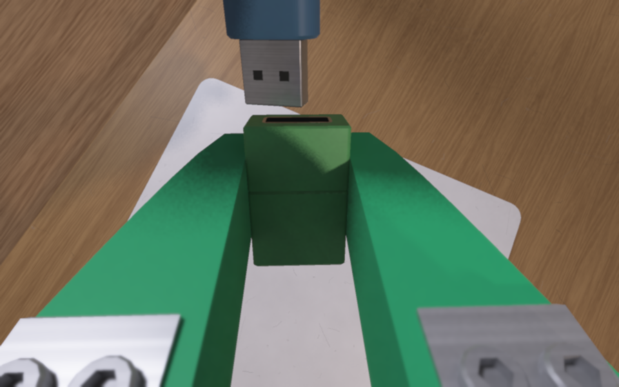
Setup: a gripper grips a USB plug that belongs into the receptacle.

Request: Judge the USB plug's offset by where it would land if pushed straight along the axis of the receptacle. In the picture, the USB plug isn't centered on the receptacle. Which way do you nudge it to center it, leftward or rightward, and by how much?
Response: Rightward, 4.1 mm

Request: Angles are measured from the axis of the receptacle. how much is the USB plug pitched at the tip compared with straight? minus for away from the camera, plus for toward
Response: -4.8°

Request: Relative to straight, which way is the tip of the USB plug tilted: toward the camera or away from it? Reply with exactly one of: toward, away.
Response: away
